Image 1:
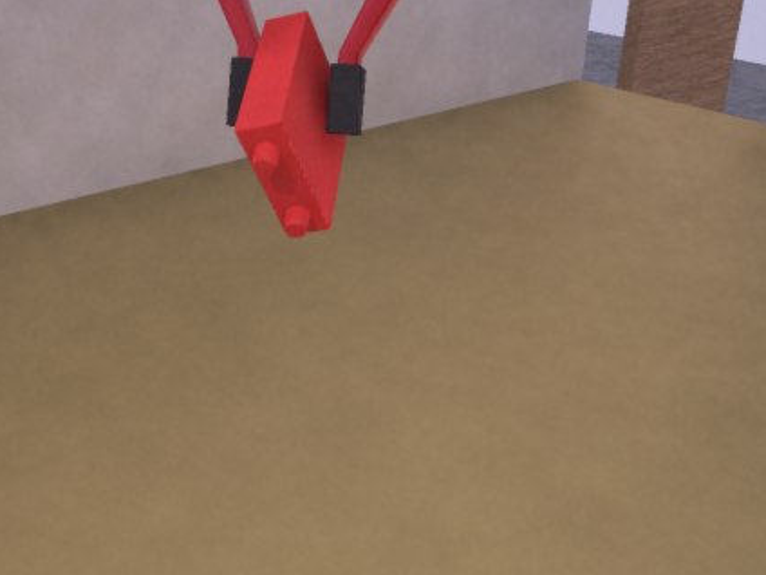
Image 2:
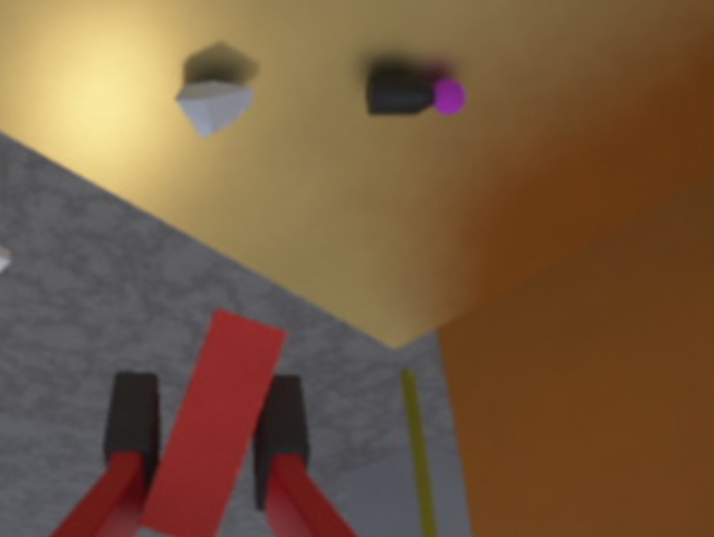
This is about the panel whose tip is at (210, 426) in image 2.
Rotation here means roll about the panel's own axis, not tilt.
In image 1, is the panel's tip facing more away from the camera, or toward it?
Toward
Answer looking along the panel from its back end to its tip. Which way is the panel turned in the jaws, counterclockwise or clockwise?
Clockwise
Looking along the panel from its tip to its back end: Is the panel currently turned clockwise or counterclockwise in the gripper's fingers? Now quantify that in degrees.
19° counterclockwise
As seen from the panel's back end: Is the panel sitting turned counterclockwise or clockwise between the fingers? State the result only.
Clockwise
